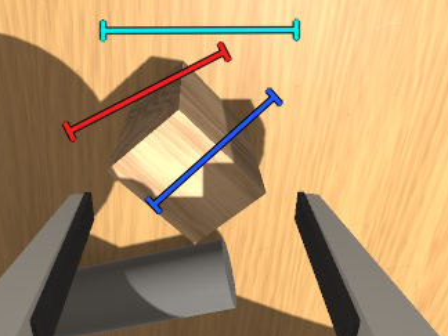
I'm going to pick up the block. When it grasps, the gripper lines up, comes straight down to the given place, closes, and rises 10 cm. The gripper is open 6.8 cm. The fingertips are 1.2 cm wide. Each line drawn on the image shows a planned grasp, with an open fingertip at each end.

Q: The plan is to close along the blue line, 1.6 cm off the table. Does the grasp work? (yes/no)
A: yes
